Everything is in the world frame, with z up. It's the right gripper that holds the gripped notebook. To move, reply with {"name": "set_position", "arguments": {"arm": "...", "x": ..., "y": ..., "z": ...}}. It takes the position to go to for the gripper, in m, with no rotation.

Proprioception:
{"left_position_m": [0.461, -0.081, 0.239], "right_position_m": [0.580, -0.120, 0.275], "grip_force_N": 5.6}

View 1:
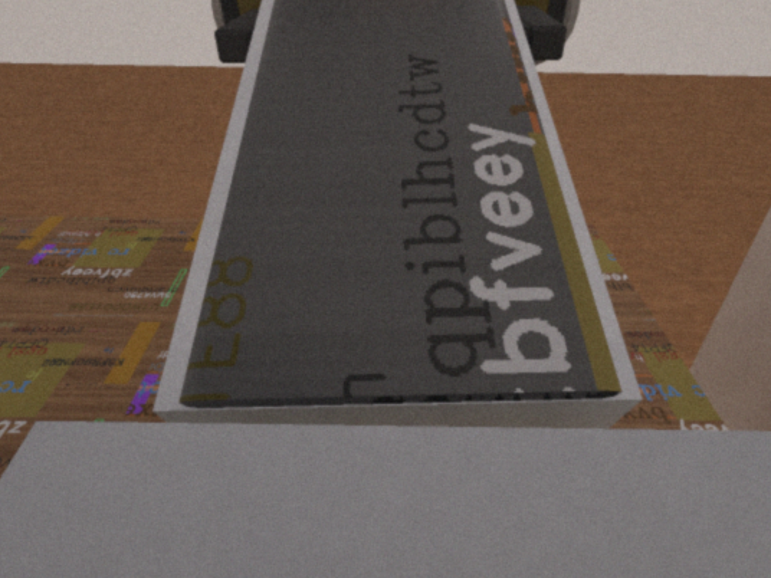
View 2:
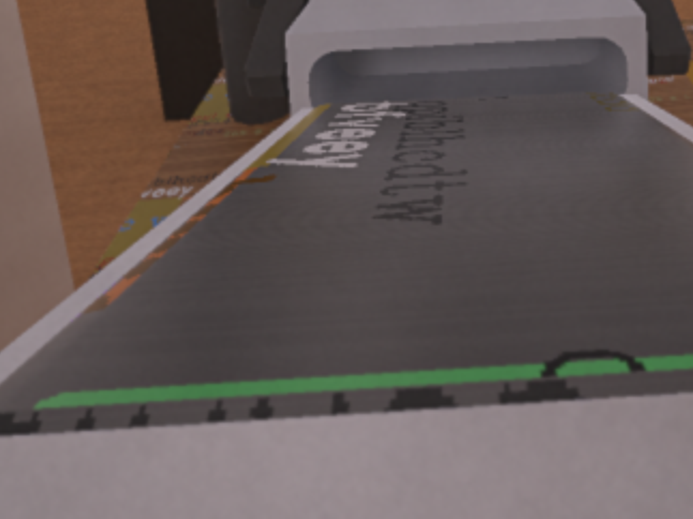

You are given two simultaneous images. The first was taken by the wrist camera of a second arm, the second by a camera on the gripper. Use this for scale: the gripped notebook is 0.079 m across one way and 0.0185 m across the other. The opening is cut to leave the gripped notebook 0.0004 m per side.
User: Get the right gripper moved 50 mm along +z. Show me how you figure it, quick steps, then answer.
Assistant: Now at [0.580, -0.120, 0.275]
Move by [0.000, 0.000, 0.050]
x: 0.580 + 0.000 = 0.580
y: -0.120 + 0.000 = -0.120
z: 0.275 + 0.050 = 0.325
So: {"name": "set_position", "arguments": {"arm": "right", "x": 0.580, "y": -0.120, "z": 0.325}}
